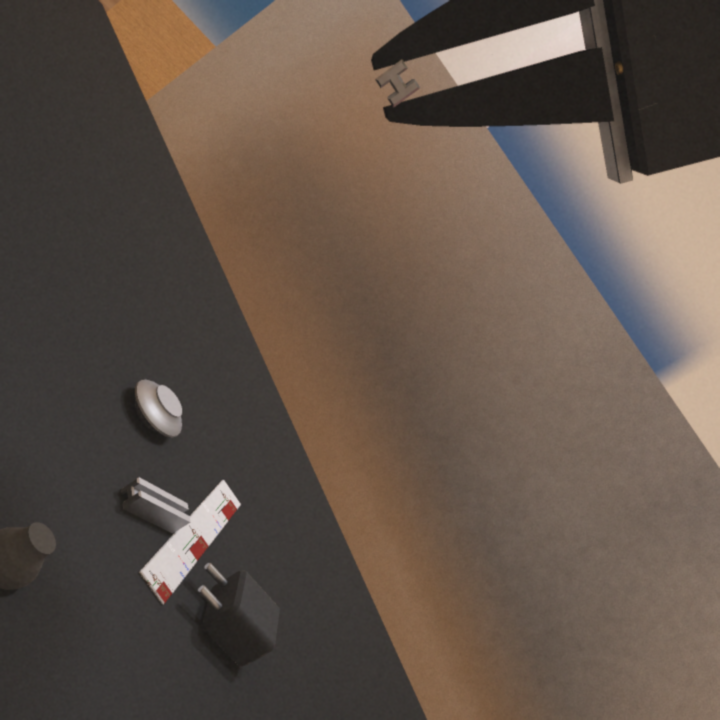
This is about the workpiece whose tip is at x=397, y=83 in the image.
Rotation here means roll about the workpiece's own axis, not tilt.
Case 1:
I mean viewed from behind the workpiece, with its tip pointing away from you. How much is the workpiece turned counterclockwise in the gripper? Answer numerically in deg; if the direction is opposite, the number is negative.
-20
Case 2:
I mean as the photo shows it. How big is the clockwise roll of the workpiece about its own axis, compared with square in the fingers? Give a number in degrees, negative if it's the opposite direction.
-20
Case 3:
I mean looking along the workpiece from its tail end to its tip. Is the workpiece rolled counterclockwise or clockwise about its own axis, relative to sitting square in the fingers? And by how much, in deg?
clockwise, 20°
